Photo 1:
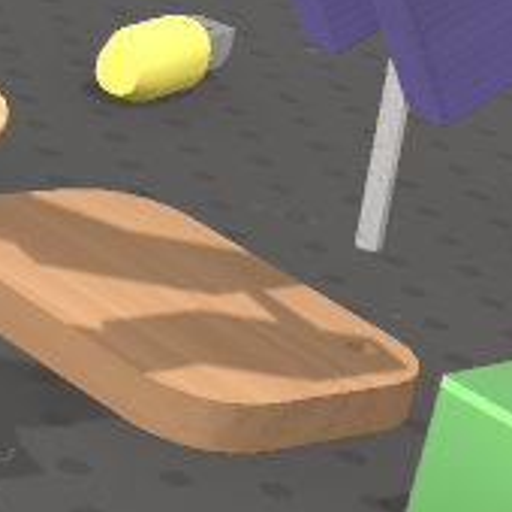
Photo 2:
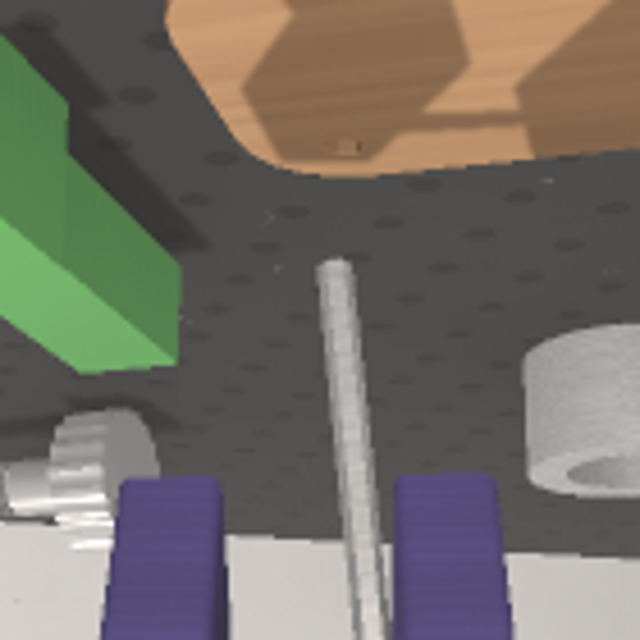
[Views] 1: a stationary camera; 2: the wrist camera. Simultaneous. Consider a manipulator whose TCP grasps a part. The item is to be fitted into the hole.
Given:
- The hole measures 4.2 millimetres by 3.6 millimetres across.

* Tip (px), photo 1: (368, 248)
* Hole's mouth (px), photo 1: (362, 347)
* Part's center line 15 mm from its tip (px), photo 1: (389, 135)
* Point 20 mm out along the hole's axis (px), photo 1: (399, 205)
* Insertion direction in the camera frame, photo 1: [-0.26, 0.94, 0.21]
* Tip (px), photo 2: (334, 264)
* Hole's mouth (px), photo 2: (343, 147)
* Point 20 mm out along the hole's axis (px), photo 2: (345, 330)
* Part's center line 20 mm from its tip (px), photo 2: (354, 456)
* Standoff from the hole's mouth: 14.5 mm
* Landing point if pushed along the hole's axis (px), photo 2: (333, 130)
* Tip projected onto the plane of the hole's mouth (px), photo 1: (340, 351)
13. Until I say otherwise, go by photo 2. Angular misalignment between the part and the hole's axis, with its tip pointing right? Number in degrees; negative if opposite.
-5
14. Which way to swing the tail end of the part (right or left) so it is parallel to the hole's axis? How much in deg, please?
Left, 5°
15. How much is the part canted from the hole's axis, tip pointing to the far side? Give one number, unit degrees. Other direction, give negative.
1
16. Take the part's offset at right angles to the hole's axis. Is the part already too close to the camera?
Yes
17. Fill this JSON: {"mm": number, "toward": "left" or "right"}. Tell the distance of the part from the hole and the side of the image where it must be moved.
{"mm": 1.1, "toward": "right"}
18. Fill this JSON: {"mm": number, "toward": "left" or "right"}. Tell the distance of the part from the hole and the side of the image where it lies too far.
{"mm": 1.1, "toward": "left"}
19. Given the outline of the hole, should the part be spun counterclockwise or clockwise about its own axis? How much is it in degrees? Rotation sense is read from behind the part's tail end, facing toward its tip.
Can't tell exactly from this view: probably between 16° clockwise and 17° counterclockwise. A closer look or another angle would help.
